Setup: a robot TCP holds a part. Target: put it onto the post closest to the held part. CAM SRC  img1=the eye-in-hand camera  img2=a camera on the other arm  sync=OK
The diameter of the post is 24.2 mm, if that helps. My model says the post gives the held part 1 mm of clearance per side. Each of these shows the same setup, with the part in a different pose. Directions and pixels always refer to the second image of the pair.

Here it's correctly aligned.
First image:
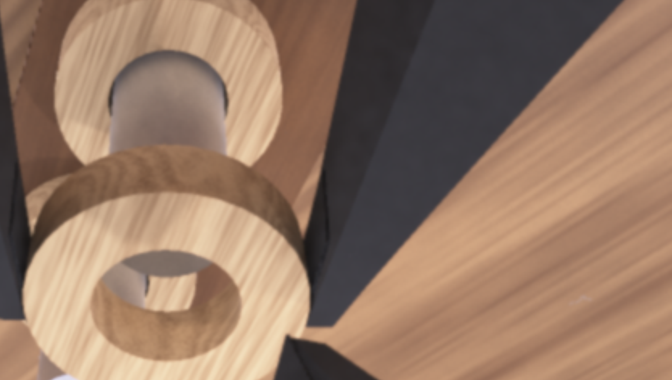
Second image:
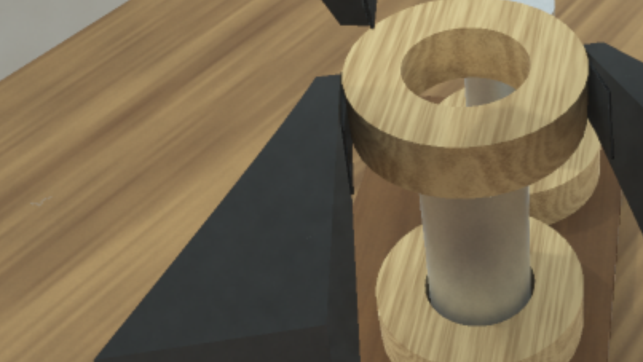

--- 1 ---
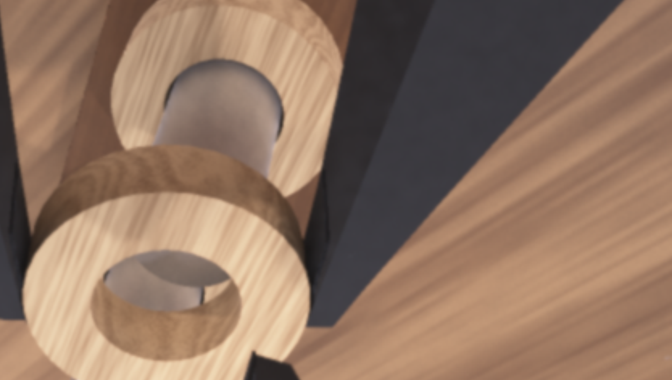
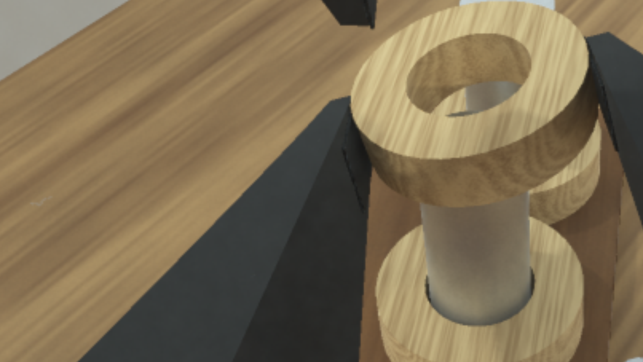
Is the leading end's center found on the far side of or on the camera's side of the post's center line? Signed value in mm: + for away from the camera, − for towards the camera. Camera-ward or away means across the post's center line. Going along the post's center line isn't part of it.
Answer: 0.6
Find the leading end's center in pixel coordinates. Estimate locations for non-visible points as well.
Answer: [482, 121]
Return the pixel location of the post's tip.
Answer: [471, 146]
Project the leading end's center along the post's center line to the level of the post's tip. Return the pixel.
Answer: [484, 144]
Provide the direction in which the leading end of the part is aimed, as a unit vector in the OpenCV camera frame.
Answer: [0.20, 0.77, 0.61]

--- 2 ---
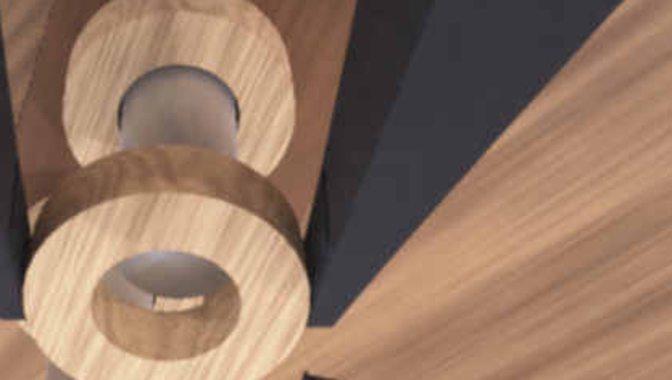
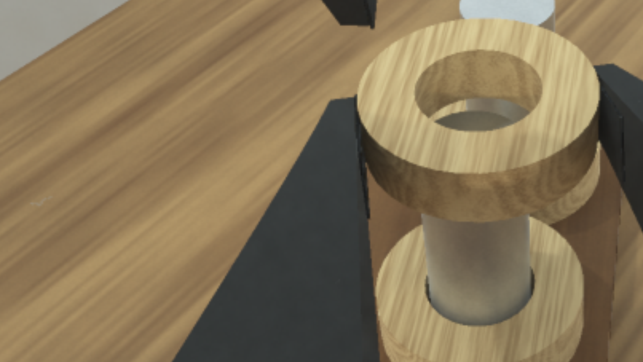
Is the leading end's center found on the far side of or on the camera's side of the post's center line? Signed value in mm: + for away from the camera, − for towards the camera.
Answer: -0.4
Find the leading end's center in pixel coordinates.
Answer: [481, 137]
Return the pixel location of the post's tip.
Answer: [471, 146]
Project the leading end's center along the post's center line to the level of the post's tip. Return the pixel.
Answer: [481, 147]
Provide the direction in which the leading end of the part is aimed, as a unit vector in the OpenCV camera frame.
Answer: [0.02, 0.78, 0.62]

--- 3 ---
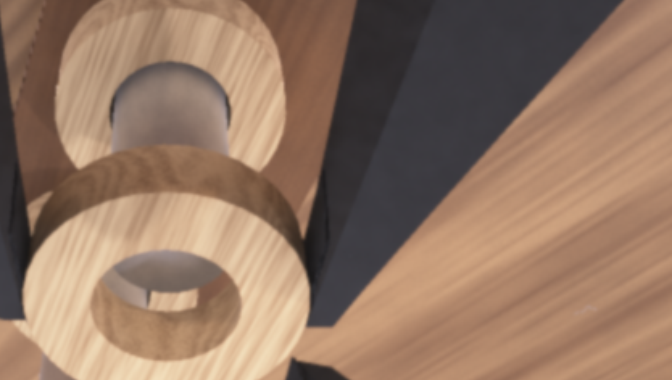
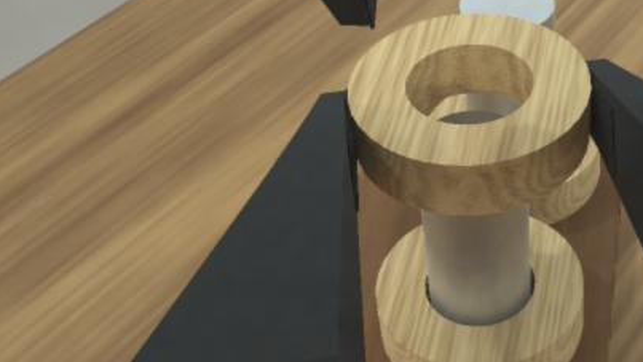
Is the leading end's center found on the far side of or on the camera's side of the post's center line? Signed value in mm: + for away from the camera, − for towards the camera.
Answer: -0.3
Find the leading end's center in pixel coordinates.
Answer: [472, 132]
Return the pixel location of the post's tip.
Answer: [471, 146]
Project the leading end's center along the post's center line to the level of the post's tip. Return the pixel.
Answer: [473, 147]
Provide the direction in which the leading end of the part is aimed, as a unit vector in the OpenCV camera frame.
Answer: [0.02, 0.79, 0.61]

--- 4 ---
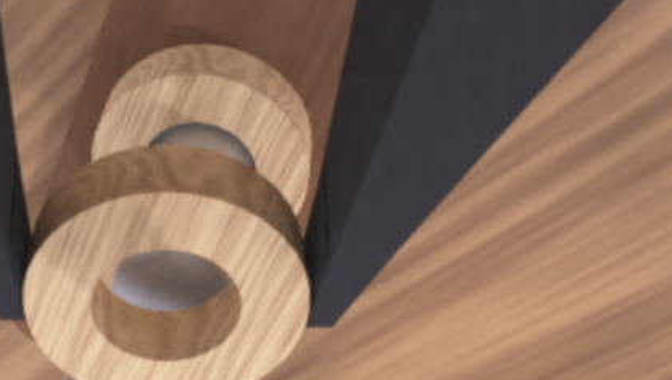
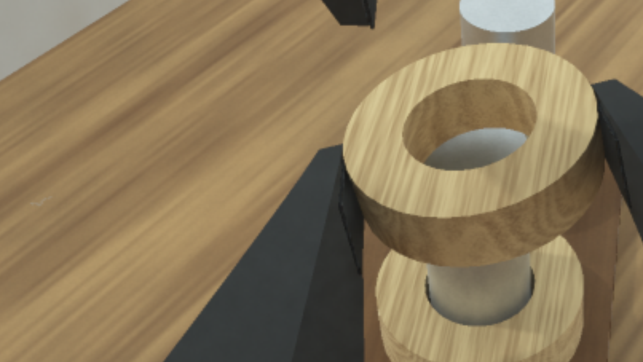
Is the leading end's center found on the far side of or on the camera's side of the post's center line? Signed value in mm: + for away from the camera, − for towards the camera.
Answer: -14.9
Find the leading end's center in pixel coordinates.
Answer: [481, 172]
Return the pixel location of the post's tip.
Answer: [471, 146]
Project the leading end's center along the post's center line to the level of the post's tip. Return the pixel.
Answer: [483, 195]
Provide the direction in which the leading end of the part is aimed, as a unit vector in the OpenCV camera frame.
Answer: [0.16, 0.77, 0.61]

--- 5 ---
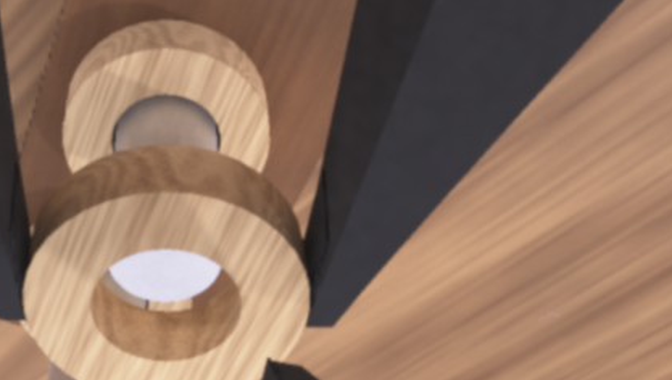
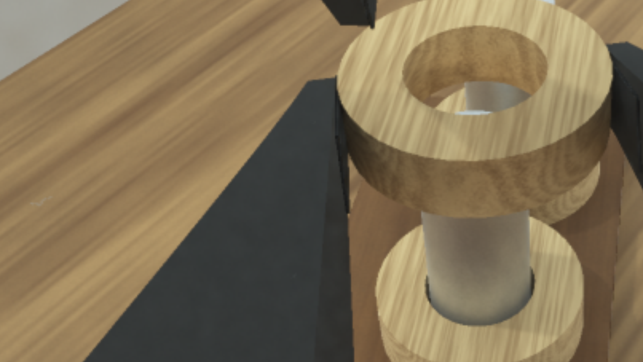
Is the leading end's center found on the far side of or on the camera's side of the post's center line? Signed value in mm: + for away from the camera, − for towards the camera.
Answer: -18.6
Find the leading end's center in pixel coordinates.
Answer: [478, 124]
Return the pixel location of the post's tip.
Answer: [471, 146]
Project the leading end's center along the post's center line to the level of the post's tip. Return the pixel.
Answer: [483, 207]
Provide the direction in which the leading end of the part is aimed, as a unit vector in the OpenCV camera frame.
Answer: [0.02, 0.79, 0.61]
